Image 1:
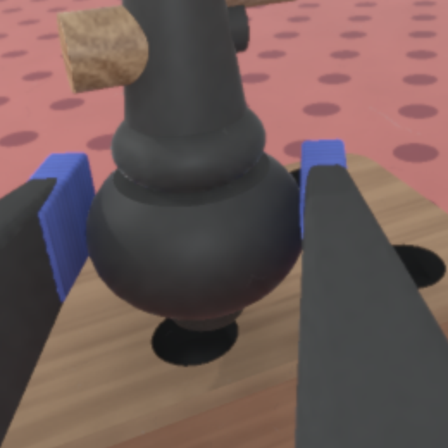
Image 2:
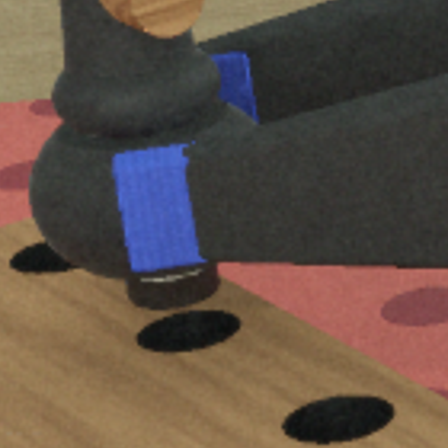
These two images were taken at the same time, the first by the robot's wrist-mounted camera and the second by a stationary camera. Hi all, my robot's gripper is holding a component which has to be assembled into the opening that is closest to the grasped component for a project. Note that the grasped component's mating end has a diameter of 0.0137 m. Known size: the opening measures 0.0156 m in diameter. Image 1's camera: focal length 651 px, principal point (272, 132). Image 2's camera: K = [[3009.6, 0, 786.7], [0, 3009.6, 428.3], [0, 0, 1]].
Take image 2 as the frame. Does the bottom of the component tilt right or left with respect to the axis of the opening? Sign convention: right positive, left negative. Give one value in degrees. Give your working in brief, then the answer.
Bottom at (175, 292)
30 mm back along its center line: (138, 100)
If it were straight, that would be at (139, 101)
The difference has a component of 0.6 px left
At about 7.08 px/mm, that's 0.6 / 7.08 = 0.1 mm
Its rear end leans asin(0.1 / 30) = 0° that way
=> 0

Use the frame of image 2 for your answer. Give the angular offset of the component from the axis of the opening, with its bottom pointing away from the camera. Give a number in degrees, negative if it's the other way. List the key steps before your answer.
If it were straight, the component would be seen about 68° from end-on
It's seen about 69° from end-on
Its rear end leans 69 - 68 = 1° farther from the camera, so its bottom points closer to the camera
=> -1

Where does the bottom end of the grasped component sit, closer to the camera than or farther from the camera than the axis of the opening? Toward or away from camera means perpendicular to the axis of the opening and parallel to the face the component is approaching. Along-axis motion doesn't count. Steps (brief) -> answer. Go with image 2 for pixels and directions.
Image 2: bottom at (175, 292), opening at (188, 331)
Image 1: bottom at (207, 306), opening at (195, 334)
Let g be the gap along the axis, d the offset away from image 2's camera, and s the offset to the right in image 2
s ≈ -1.0 mm
In image 2 it looks 5.9 mm out along the axis: 0.93 g + 0.38 d = 5.9
In image 1 it looks 2.8 mm across the axis (right is positive): 0.98 d - 0.21 s = 2.8
Solving: g = 5.3 mm, d = 2.6 mm
=> Farther

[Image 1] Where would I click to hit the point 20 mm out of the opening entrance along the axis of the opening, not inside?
(181, 238)

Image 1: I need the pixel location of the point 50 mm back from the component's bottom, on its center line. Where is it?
(177, 26)

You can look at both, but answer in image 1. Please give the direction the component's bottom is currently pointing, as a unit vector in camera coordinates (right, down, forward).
[0.05, 0.92, 0.39]

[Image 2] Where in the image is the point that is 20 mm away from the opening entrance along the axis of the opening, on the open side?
(165, 205)

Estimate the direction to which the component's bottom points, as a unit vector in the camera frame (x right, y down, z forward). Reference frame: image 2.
[0.09, 0.90, 0.42]

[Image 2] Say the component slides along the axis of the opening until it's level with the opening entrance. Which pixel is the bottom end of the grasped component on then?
(181, 325)

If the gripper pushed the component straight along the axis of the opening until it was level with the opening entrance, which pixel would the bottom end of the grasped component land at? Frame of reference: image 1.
(210, 330)
